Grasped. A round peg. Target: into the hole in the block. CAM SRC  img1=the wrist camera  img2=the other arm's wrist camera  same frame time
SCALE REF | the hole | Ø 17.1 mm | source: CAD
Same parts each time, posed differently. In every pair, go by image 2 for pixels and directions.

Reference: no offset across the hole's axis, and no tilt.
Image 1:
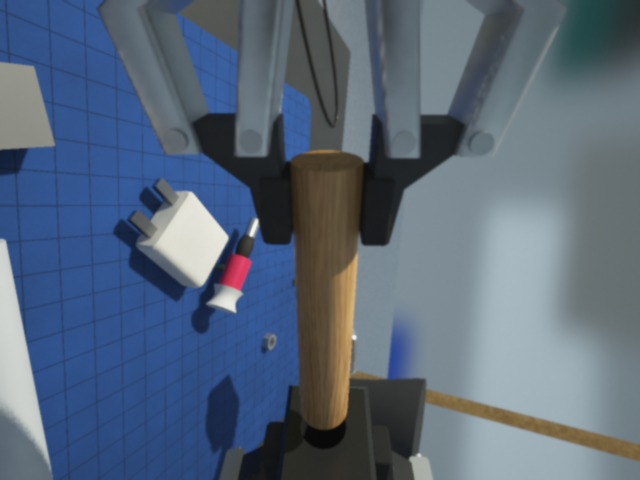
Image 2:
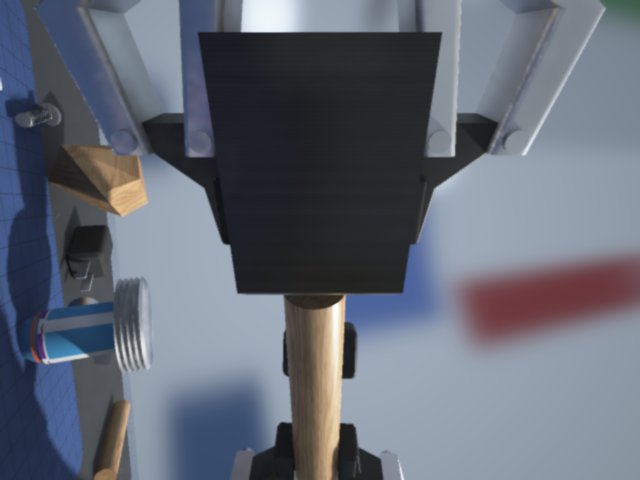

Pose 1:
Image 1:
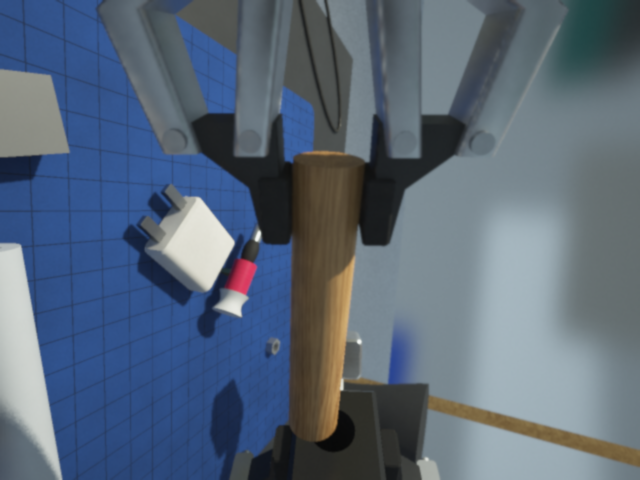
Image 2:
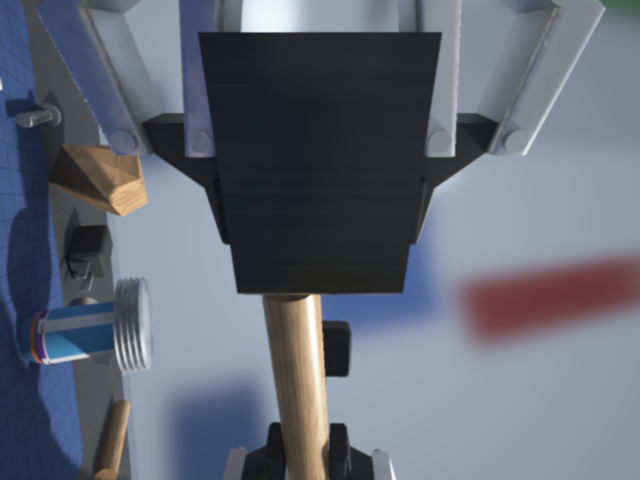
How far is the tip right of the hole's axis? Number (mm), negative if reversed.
-6.7

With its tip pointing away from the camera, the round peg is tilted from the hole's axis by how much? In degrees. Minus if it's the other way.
3

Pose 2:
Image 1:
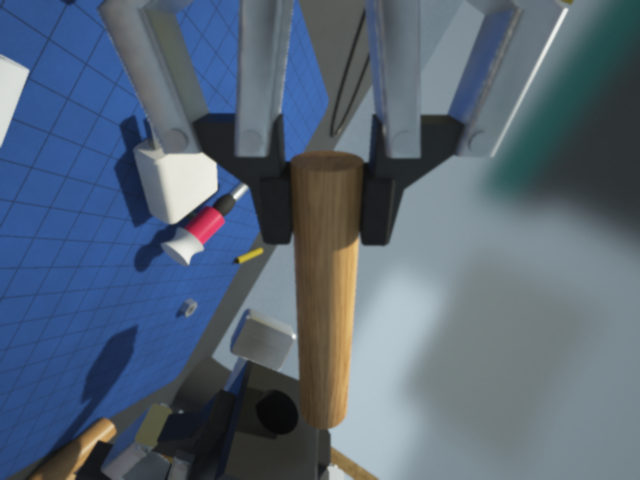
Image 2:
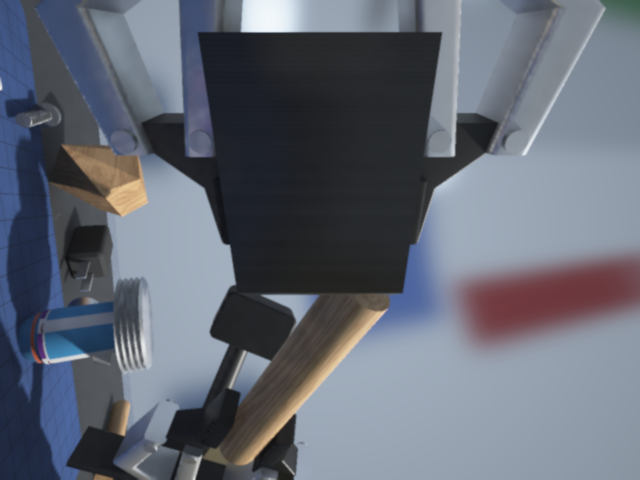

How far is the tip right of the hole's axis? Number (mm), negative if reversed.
13.2

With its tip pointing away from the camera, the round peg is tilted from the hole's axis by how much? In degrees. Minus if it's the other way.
-1

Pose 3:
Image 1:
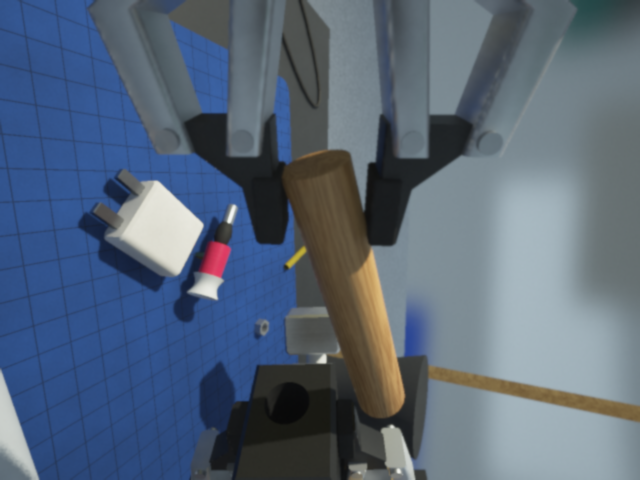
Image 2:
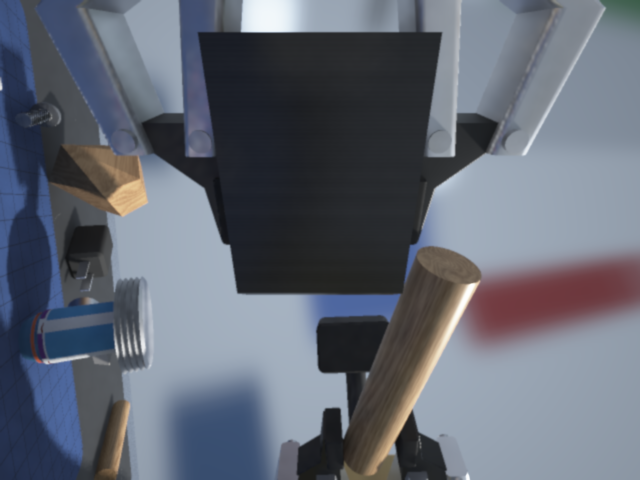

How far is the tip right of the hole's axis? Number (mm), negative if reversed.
33.8
